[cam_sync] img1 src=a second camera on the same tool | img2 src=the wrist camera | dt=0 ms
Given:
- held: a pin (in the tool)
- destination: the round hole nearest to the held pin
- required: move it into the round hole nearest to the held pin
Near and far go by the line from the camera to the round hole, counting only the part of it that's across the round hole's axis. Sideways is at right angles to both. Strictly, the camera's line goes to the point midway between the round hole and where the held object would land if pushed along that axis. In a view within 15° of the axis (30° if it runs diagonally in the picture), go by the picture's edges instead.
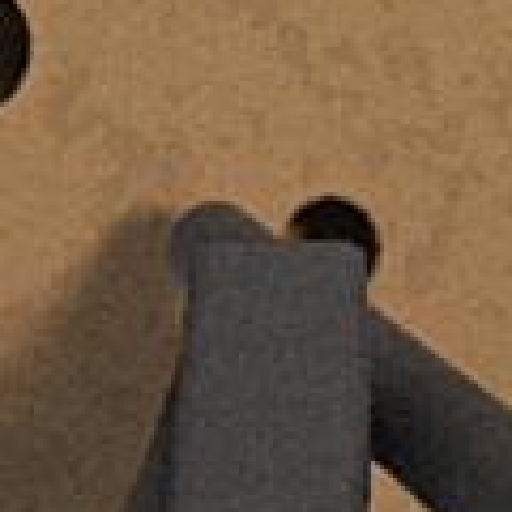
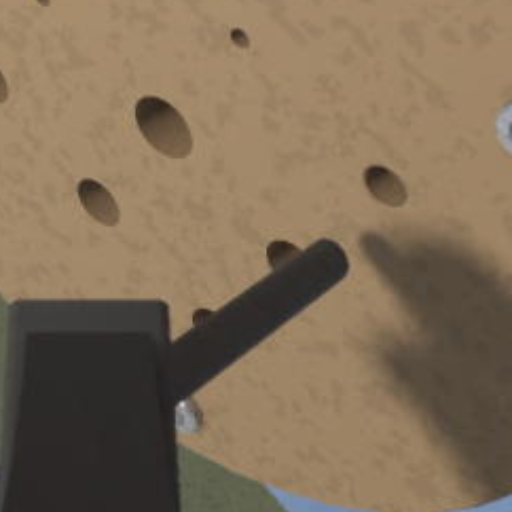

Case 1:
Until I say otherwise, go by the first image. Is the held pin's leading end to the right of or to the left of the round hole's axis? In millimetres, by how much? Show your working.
Tip at [213, 249], round hole at [329, 249]
Gap along the axis ≈ 7.0 mm
Pushed straight in, it lands at [225, 218]
Its miss has a component of 104.1 px to the left
Scale that way ≈ 21.47 px/mm
Offset = 104.1 / 21.47 = 4.8 mm
So: left, 4.8 mm
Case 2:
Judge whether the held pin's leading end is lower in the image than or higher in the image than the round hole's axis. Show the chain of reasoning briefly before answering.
Tip at [213, 249], round hole at [329, 249]
Gap along the axis ≈ 7.0 mm
Pushed straight in, it lands at [225, 218]
Its miss has a component of 31.1 px toward the top of the picture
Scale that way ≈ 22.61 px/mm
Offset = 31.1 / 22.61 = 1.4 mm
So: higher
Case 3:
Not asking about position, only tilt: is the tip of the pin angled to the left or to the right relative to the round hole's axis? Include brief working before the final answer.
Tip at [213, 249]
30 mm back along its center line: [408, 409]
If it were straight, that would be at [142, 424]
The difference has a component of 263.4 px to the right
At about 28.16 px/mm, that's 263.4 / 28.16 = 9.4 mm
Its rear end leans asin(9.4 / 30) = 18° that way, so its tip points to the left
So: left
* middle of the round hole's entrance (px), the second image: [384, 187]
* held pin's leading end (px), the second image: [328, 260]
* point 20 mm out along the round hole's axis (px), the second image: [267, 319]
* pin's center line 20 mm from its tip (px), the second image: [213, 344]
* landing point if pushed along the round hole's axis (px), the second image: [366, 217]
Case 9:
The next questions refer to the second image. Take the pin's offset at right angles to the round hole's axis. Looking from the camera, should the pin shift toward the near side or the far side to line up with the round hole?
Near side
